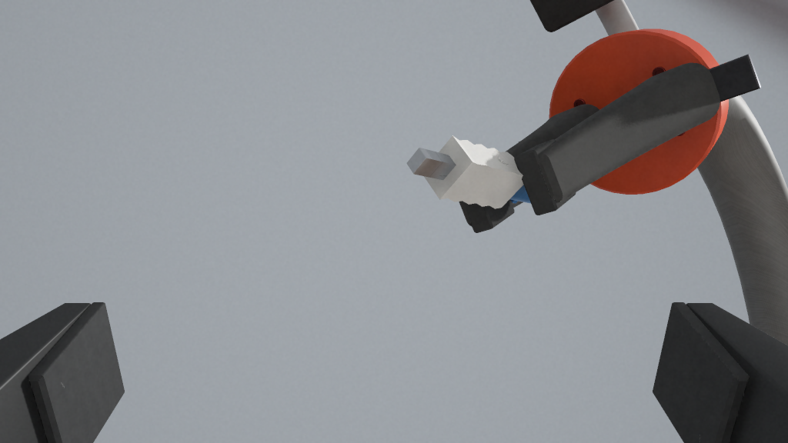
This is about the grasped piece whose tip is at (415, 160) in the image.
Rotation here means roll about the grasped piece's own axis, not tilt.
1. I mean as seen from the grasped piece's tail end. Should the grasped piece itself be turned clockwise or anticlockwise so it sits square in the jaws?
Anticlockwise
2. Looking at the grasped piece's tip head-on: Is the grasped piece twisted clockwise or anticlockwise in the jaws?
Anticlockwise
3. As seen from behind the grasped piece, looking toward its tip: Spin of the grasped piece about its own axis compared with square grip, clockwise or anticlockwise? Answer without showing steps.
Clockwise
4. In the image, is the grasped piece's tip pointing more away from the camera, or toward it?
Toward
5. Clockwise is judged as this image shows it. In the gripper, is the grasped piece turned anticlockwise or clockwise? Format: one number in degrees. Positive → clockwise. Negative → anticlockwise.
-28
